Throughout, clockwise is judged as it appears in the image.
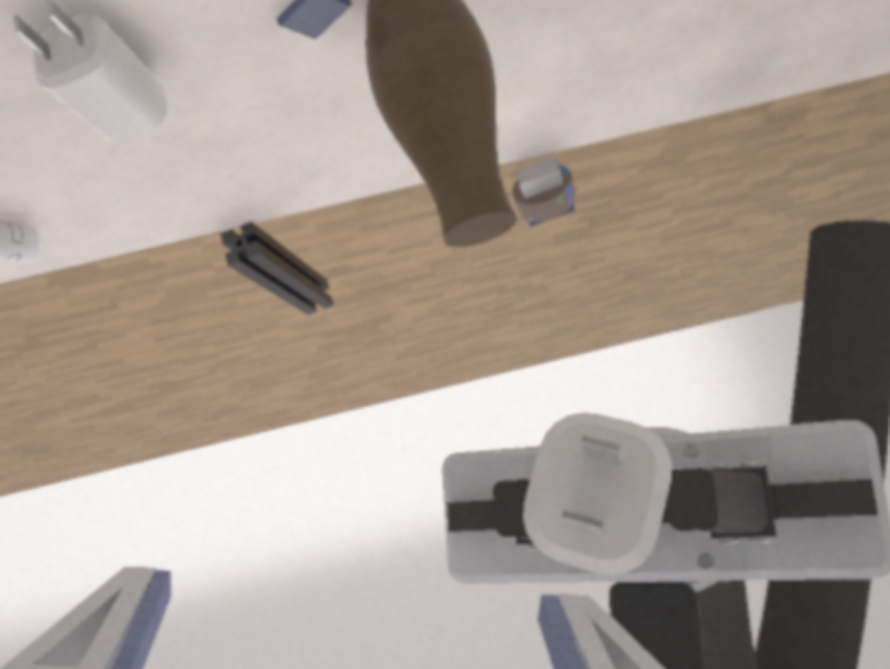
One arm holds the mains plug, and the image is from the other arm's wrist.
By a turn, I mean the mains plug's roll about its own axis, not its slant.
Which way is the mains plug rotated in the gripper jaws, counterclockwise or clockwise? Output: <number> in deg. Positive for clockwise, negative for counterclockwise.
19
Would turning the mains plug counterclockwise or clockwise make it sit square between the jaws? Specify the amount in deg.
counterclockwise, 19 deg
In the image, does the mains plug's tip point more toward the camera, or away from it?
toward
